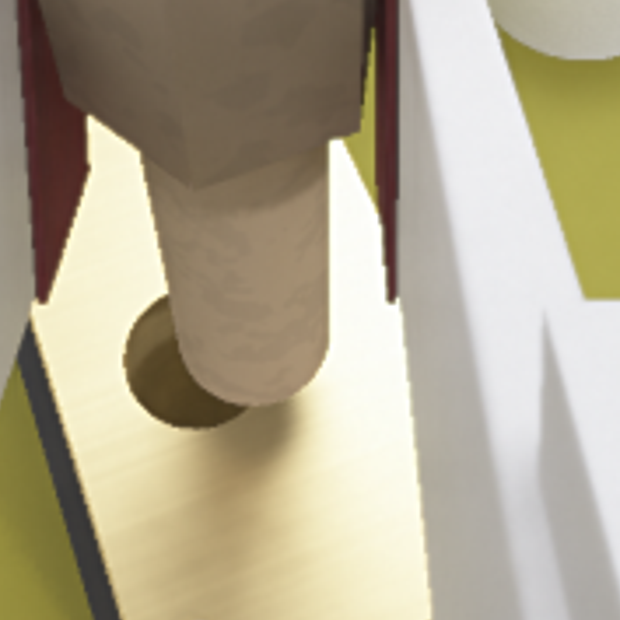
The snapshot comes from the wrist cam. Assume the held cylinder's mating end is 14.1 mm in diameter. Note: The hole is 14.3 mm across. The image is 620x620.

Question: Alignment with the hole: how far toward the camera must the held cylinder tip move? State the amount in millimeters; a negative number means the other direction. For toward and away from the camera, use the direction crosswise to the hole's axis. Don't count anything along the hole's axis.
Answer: -2
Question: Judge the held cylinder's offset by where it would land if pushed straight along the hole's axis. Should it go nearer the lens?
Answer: No
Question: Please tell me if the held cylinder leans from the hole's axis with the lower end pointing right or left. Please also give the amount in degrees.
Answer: 0 deg
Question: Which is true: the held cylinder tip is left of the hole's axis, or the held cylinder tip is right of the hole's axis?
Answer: Right
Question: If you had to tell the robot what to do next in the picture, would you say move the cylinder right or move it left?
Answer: I'd say move it left.
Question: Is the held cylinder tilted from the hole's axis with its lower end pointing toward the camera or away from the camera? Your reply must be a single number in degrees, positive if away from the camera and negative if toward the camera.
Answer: 0
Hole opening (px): (197, 355)
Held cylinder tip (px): (254, 329)
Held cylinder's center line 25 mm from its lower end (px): (241, 203)
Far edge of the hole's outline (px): (187, 286)
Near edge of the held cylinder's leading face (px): (266, 404)
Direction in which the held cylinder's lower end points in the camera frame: [0.04, 0.61, 0.79]
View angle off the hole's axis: 22 deg
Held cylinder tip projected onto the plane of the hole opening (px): (258, 366)
